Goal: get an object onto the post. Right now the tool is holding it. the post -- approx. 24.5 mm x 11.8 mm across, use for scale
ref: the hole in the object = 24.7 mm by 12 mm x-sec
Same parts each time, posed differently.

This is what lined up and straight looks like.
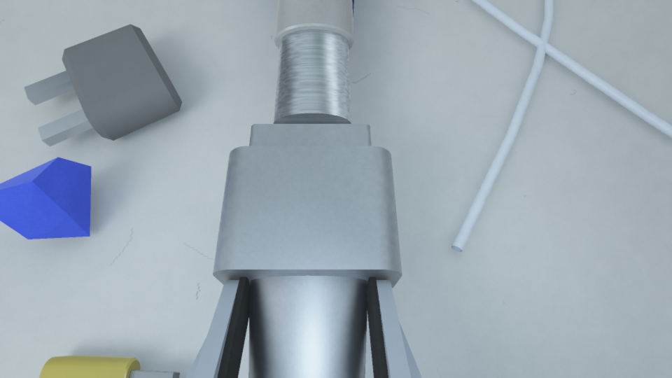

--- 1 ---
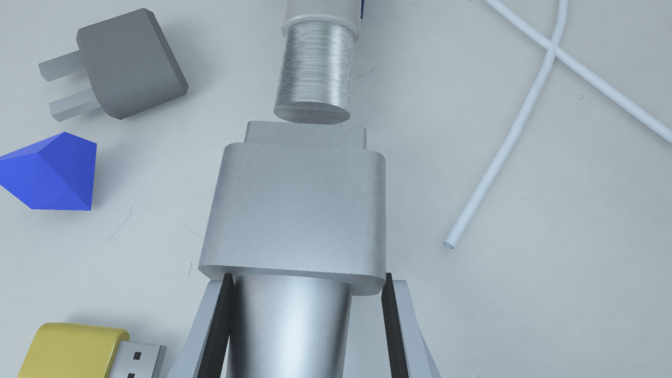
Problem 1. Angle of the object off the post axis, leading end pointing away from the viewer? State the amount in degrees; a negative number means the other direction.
0

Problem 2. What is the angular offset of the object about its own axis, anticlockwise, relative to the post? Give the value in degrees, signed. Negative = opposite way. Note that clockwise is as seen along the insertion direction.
0

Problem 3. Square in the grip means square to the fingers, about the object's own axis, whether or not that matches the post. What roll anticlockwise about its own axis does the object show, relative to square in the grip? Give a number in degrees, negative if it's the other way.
0

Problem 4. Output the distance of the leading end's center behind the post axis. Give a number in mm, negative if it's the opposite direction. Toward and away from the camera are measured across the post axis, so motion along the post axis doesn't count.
0.0

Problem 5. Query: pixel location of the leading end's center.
(308, 143)

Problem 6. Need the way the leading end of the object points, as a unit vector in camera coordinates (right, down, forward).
[0.07, -0.90, 0.44]

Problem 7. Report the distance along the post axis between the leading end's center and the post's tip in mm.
11.3 mm

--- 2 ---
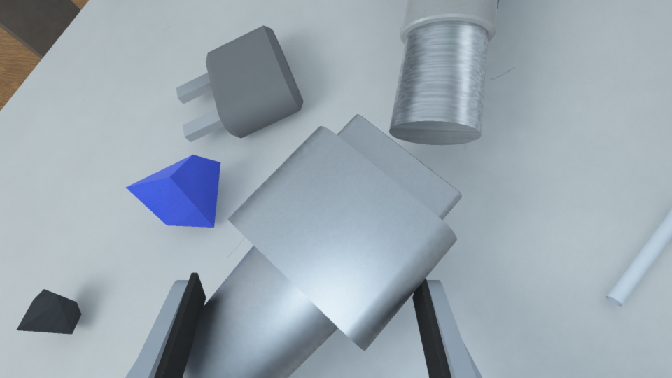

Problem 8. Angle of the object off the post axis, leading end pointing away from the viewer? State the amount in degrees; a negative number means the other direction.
-2

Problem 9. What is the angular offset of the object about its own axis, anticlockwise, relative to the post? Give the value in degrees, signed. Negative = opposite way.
-15

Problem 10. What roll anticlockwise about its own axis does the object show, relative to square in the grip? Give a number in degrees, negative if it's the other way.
5

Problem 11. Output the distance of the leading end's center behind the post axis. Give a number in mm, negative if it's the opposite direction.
2.0

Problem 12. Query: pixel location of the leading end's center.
(402, 166)

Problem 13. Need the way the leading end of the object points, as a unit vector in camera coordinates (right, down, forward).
[0.68, -0.72, 0.18]

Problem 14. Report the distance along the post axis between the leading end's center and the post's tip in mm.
10.2 mm

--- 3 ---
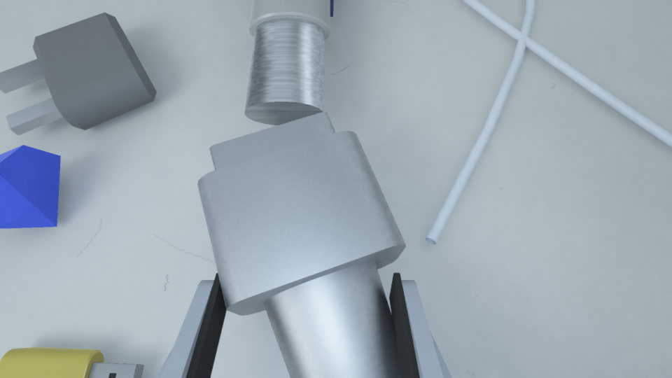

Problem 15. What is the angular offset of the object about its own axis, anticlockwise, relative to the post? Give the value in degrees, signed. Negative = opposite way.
2

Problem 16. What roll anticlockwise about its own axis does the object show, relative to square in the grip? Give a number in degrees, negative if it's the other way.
1

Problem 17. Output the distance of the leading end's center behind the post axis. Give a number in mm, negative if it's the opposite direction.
1.3

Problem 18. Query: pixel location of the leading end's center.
(274, 147)

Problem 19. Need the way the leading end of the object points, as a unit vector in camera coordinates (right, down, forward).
[-0.33, -0.86, 0.38]

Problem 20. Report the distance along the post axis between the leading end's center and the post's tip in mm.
11.4 mm

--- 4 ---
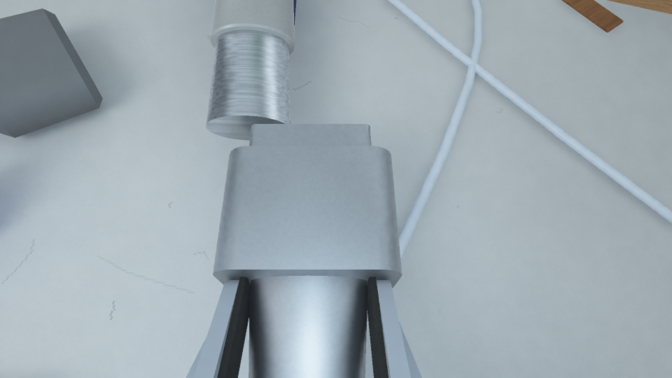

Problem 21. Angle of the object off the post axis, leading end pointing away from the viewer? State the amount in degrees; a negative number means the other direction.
-2

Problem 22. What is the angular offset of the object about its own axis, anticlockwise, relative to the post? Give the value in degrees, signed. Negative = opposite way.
8

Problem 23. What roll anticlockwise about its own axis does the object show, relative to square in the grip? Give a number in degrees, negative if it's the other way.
0

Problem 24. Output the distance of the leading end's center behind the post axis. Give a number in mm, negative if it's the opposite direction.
2.8

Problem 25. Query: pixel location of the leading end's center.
(311, 144)

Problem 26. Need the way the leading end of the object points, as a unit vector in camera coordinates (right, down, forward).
[0.00, -0.89, 0.45]

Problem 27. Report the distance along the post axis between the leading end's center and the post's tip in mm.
3.3 mm
